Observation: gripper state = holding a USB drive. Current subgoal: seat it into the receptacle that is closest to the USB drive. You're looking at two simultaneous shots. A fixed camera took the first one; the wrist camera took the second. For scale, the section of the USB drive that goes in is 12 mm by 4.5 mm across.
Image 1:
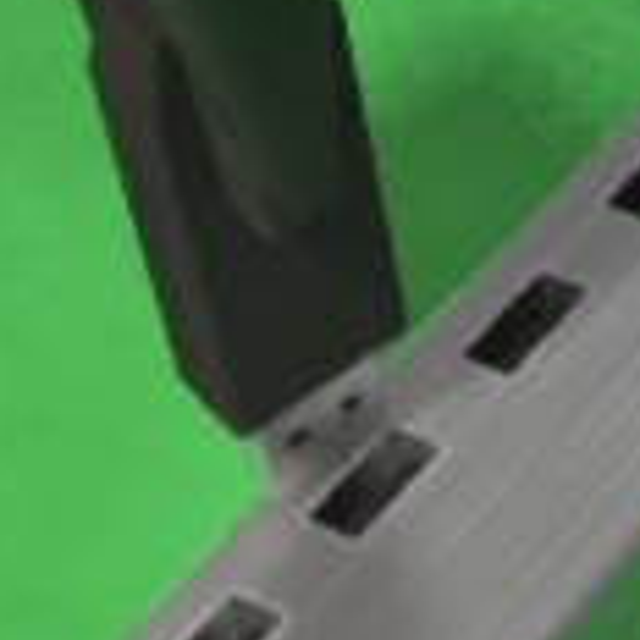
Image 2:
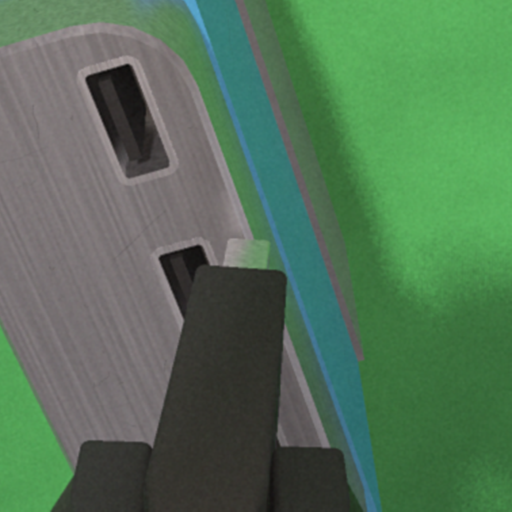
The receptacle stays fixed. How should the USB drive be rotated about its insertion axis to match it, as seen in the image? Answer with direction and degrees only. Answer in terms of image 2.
counterclockwise 20 degrees
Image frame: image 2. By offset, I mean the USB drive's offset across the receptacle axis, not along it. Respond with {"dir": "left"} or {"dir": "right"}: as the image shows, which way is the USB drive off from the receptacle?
{"dir": "right"}
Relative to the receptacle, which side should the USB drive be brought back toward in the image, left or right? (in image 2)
Left
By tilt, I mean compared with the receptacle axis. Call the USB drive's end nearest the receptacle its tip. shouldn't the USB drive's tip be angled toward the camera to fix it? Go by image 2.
yes
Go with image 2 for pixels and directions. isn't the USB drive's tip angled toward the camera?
no
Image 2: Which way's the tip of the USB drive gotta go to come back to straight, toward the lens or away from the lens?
Toward
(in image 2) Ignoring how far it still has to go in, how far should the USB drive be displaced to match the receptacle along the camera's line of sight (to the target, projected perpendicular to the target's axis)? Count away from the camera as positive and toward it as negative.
+1.5 mm
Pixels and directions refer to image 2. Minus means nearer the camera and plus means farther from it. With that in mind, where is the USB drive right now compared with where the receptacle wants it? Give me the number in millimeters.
-1.5 mm
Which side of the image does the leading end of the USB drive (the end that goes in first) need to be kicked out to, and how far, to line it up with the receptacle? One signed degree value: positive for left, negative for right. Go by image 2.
6°
